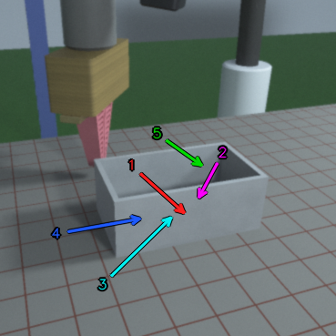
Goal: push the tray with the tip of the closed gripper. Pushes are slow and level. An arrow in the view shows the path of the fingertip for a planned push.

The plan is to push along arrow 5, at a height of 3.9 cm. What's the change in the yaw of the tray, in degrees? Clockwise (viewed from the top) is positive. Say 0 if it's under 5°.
21
